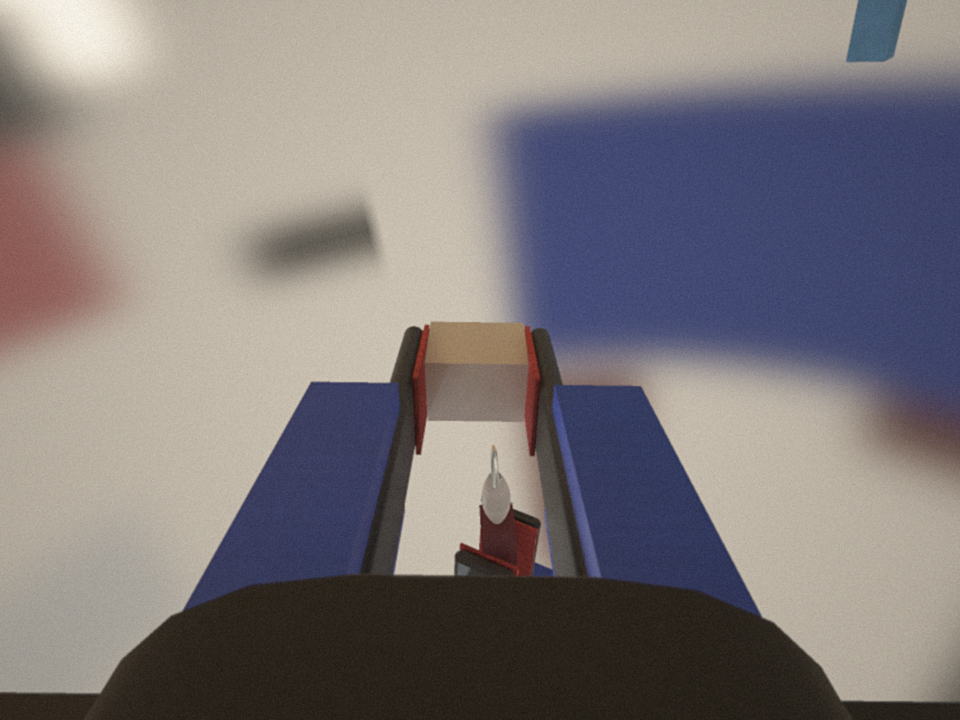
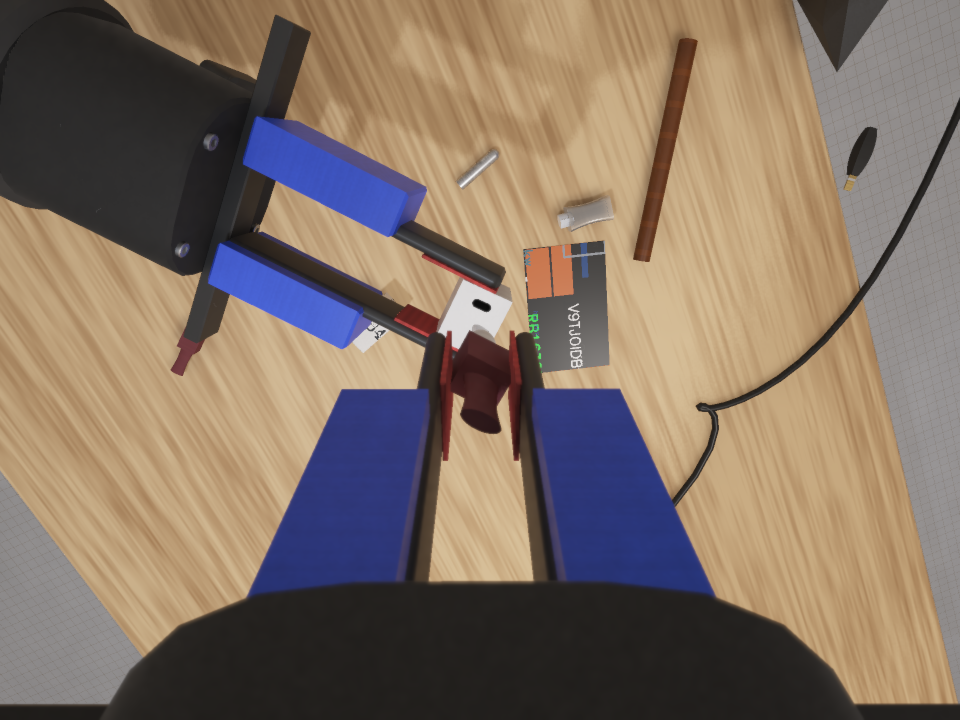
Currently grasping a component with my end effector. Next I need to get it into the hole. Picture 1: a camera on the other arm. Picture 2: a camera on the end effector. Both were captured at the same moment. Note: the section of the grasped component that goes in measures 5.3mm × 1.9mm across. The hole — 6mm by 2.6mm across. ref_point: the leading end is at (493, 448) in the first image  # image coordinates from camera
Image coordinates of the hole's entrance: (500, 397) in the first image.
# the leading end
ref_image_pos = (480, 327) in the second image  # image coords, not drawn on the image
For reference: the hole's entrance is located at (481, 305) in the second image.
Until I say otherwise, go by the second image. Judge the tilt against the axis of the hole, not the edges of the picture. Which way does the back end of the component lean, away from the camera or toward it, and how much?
Toward the camera, 4 degrees.
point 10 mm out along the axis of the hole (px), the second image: (481, 315)
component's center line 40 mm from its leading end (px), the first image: (498, 551)
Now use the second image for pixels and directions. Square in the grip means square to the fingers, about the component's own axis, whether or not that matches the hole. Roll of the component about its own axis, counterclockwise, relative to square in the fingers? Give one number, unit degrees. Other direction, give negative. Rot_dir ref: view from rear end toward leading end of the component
-28
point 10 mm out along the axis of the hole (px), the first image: (498, 429)
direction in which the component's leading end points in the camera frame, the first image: [-0.05, -0.84, -0.53]
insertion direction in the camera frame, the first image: [0.01, -0.83, -0.56]
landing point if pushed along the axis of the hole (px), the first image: (495, 397)
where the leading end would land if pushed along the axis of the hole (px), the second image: (480, 309)
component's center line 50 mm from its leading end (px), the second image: (480, 393)
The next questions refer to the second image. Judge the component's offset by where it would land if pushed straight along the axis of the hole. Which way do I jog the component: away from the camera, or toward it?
toward
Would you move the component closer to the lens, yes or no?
Yes
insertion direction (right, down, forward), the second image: [0.00, -0.40, 0.91]
